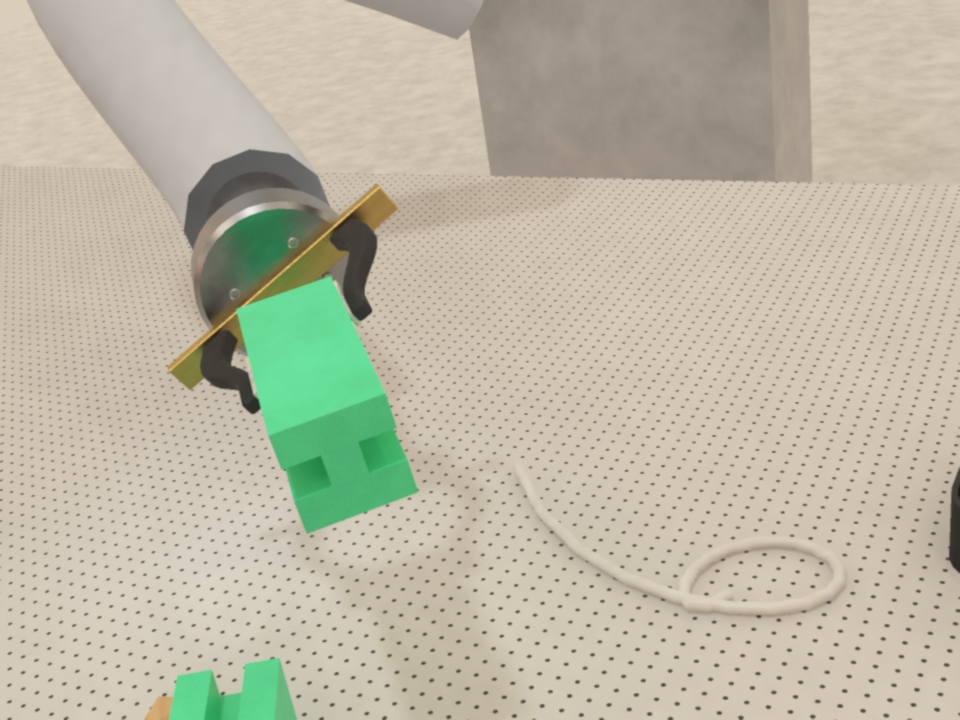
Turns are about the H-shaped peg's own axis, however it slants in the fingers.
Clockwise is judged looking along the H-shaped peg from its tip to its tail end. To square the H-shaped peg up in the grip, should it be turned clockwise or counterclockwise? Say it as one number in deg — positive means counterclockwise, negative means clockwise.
24
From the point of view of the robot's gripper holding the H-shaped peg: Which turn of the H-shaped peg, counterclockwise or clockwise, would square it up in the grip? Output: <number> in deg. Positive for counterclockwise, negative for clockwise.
-24
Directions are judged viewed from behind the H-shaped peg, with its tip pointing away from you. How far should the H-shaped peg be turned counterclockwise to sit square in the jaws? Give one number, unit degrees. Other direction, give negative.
-24
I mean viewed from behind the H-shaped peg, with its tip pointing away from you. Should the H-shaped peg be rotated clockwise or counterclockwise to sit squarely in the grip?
clockwise
